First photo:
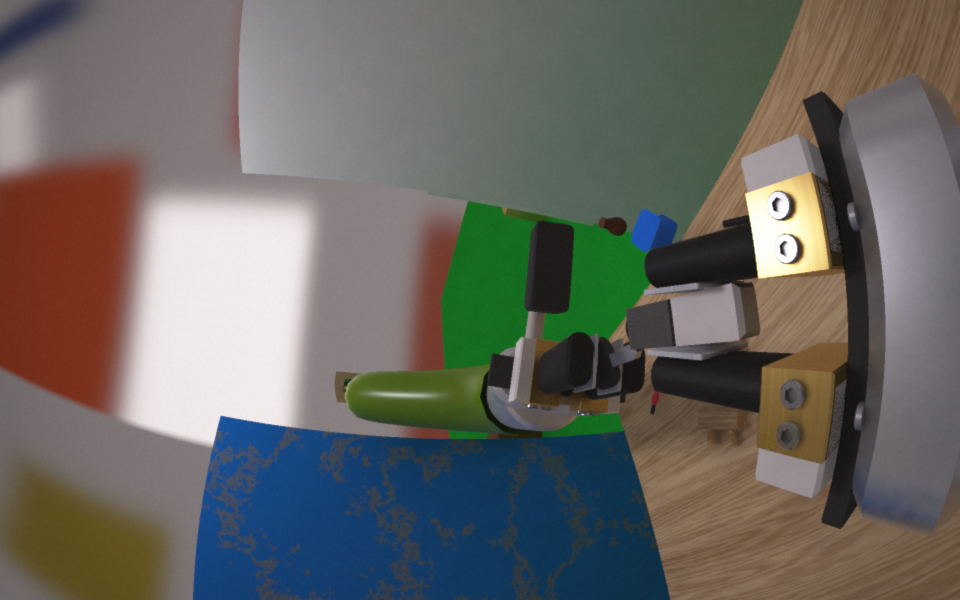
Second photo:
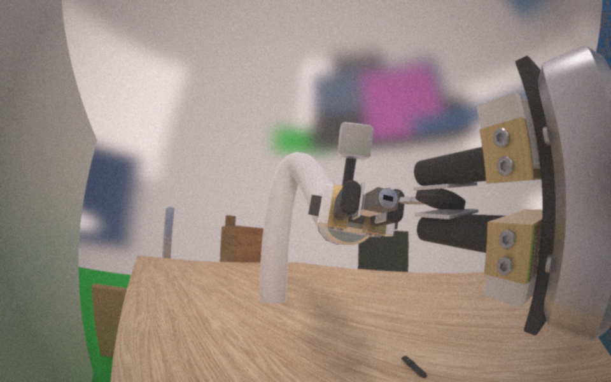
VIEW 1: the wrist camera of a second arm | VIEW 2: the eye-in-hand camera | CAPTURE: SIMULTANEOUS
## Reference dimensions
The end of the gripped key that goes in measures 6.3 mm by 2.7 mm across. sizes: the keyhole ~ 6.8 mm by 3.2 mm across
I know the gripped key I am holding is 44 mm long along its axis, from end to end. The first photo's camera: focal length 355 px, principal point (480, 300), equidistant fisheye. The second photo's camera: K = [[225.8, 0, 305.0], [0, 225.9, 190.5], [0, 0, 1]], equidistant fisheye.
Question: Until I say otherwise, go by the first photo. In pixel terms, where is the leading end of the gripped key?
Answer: (638, 348)
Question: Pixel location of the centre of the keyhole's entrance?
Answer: (638, 328)
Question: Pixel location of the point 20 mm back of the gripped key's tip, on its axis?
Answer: (614, 358)
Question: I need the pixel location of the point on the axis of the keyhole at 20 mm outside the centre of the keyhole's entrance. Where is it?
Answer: (607, 332)
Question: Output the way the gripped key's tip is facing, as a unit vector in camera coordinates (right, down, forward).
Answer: [0.11, -0.33, -0.94]
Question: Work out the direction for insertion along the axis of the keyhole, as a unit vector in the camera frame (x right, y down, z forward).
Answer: [0.24, -0.16, -0.96]
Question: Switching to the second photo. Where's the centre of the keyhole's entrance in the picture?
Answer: (388, 198)
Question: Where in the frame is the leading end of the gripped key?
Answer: (400, 200)
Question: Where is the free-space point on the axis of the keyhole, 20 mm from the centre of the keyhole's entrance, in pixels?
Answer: (404, 191)
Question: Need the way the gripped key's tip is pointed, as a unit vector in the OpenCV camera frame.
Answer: [-0.24, 0.04, 0.97]
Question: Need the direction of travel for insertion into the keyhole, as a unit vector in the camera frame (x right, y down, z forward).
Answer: [-0.09, 0.19, 0.98]
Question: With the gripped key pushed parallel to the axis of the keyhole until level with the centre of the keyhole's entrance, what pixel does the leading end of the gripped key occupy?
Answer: (399, 200)
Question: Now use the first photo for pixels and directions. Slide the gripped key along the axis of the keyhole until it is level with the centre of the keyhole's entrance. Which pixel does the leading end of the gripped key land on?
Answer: (641, 348)
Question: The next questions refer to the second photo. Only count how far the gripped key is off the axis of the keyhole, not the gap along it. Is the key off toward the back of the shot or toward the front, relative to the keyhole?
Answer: Toward the back
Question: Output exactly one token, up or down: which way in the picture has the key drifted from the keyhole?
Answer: down
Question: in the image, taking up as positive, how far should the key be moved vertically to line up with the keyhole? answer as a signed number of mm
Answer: +3.6 mm
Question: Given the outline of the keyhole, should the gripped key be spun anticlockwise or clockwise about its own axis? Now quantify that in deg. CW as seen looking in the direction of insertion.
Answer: 7.7° anticlockwise
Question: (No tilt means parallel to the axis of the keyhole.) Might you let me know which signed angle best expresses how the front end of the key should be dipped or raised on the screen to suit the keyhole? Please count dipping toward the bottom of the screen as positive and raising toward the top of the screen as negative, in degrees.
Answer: +11.0°
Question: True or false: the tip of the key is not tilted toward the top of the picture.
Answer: False
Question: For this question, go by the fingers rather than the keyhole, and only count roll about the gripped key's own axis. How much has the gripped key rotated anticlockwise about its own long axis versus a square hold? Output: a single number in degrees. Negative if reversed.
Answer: -23.8
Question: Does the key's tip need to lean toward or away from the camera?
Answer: It needs to lean away from the camera.
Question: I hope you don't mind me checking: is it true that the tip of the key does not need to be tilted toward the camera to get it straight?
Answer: Yes
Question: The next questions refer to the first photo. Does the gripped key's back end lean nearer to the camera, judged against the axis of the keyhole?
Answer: No
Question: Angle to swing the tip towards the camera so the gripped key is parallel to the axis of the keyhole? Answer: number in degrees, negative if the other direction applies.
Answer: -7.1
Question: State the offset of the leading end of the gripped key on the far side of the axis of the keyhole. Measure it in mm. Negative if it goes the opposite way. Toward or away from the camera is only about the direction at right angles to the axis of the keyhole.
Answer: 0.3
